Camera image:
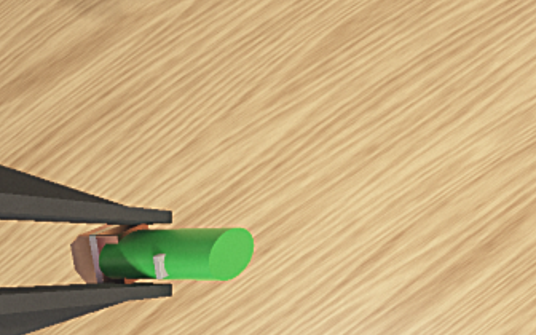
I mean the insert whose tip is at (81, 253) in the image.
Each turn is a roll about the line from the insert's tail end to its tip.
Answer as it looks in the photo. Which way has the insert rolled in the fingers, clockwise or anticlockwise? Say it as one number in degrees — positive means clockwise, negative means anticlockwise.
-15
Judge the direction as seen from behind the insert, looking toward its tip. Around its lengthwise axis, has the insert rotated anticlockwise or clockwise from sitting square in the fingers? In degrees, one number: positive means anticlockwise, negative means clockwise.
15
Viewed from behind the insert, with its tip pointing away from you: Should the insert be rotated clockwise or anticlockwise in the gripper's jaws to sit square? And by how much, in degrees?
Clockwise, 15 degrees
